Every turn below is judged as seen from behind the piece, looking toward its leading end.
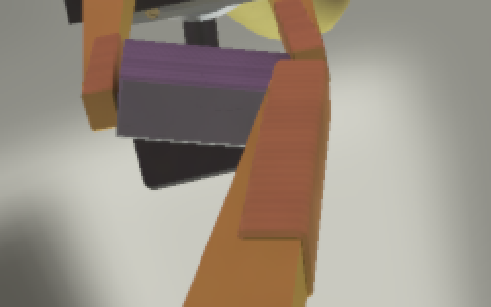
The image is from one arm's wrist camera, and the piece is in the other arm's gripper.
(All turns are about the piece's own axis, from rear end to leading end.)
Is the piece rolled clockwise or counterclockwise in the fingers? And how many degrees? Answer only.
17.2° counterclockwise

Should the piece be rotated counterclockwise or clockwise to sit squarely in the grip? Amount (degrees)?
17.2° clockwise
